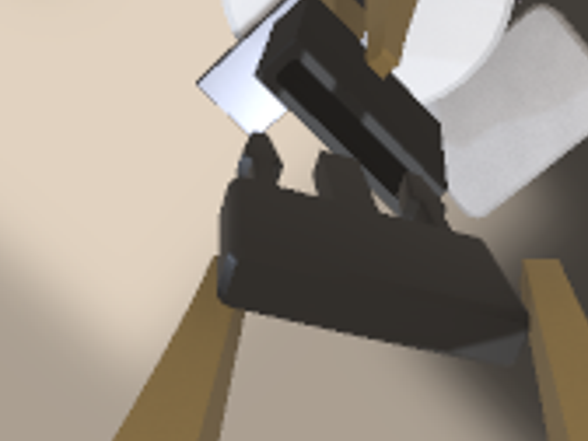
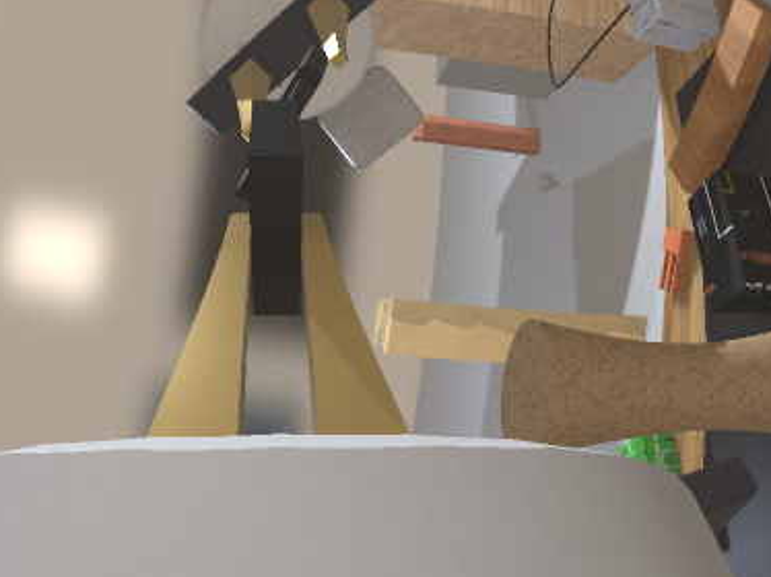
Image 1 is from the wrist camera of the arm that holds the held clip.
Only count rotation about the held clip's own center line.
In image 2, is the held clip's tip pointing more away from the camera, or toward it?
toward
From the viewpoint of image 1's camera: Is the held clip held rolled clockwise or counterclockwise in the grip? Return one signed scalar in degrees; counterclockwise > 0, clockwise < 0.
-17.8
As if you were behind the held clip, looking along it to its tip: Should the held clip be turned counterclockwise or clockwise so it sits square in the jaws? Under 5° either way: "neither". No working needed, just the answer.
counterclockwise
